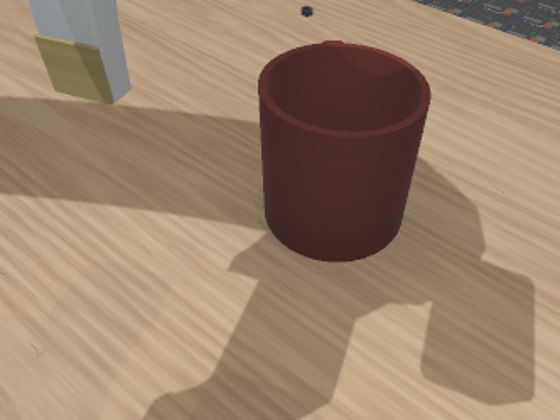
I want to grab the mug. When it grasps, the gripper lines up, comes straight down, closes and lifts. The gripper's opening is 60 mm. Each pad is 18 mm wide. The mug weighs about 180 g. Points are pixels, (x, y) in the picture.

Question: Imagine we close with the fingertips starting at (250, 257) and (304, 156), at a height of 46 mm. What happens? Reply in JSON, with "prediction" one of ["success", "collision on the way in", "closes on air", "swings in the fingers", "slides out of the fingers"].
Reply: {"prediction": "success"}
